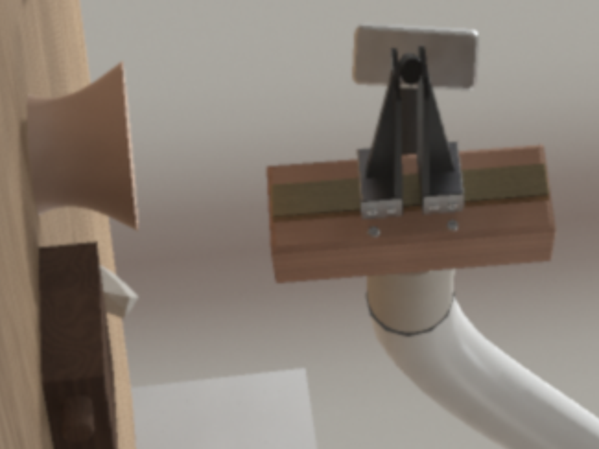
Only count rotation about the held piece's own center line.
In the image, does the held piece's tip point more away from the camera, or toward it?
toward

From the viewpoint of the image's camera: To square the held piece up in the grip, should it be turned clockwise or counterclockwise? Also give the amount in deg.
17° counterclockwise
